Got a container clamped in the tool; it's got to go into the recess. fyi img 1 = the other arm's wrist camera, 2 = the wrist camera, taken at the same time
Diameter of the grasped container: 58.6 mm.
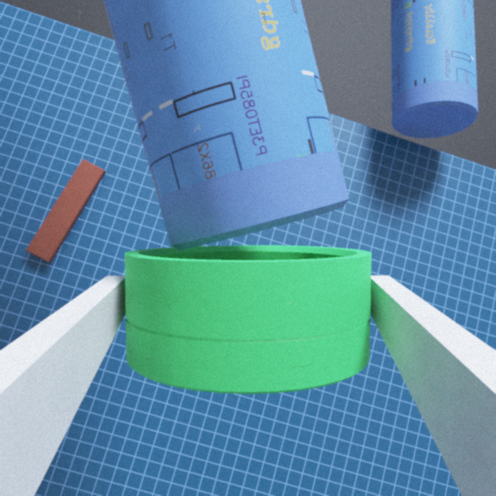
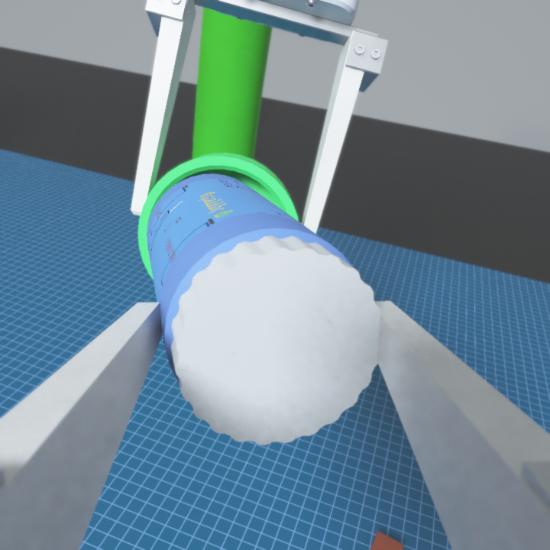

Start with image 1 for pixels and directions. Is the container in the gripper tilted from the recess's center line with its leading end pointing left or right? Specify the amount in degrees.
right, 15°
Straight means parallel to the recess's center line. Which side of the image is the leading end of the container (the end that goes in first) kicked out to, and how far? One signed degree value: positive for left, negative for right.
-15°
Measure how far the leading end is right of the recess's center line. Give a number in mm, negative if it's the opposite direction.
4
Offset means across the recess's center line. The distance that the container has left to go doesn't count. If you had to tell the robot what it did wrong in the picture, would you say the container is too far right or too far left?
I'd say it's too far right.
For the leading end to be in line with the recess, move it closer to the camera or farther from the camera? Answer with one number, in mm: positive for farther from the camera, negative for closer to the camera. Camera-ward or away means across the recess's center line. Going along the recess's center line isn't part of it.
2
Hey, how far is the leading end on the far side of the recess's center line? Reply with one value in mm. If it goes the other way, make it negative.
-2
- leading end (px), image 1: [260, 227]
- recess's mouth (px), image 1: [247, 251]
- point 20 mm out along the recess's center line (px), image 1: [247, 190]
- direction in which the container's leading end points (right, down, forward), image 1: [0.25, 0.97, 0.06]
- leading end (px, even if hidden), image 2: [210, 236]
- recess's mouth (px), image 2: [219, 238]
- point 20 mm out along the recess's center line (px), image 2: [215, 248]
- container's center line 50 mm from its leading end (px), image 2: [230, 267]
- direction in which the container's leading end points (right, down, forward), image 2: [-0.27, -0.31, 0.91]
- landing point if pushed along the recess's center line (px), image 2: [212, 232]
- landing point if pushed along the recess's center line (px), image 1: [260, 251]
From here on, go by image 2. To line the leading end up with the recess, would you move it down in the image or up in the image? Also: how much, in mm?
down, 3 mm
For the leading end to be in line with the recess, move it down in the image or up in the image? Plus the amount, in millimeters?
down, 3 mm
